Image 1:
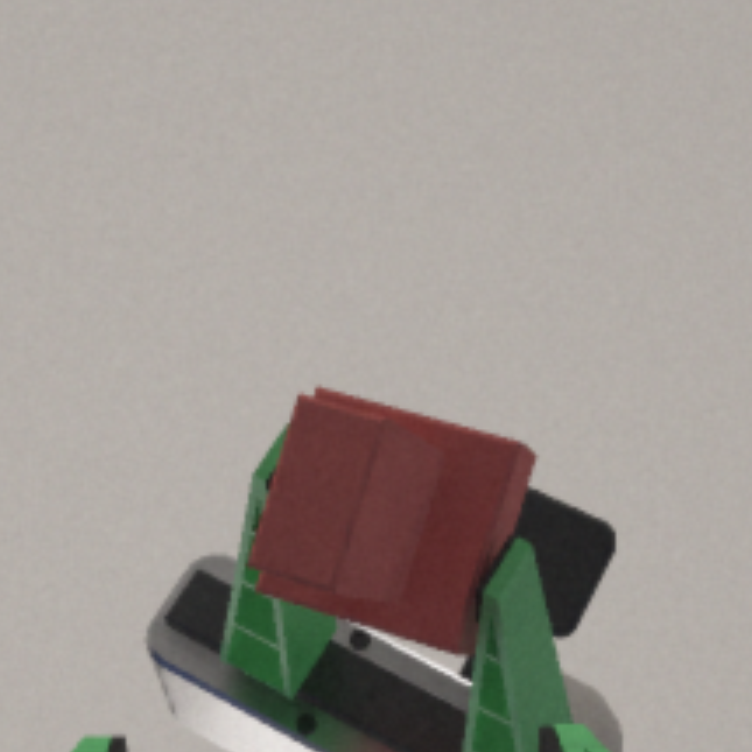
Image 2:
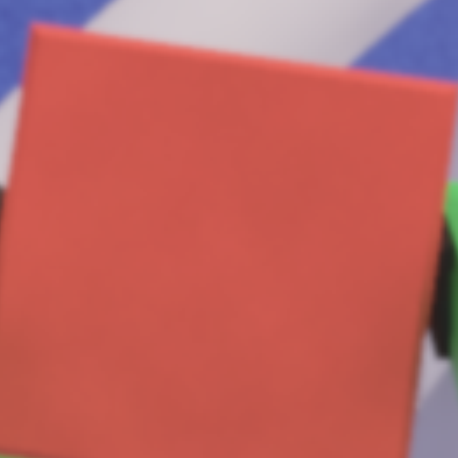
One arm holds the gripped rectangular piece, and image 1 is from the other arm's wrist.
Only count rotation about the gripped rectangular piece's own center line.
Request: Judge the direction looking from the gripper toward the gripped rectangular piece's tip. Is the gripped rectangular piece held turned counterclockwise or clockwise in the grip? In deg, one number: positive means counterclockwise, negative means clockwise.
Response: -10
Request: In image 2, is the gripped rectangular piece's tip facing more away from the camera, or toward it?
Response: Away
